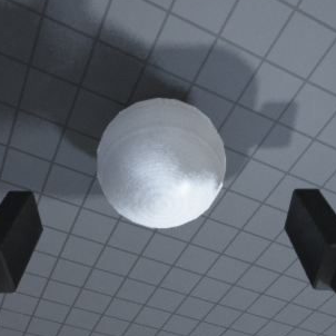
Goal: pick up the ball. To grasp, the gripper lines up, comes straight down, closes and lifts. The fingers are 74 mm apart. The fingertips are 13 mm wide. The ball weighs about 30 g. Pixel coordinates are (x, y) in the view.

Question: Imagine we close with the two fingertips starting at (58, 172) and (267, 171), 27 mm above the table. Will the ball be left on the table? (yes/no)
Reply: no
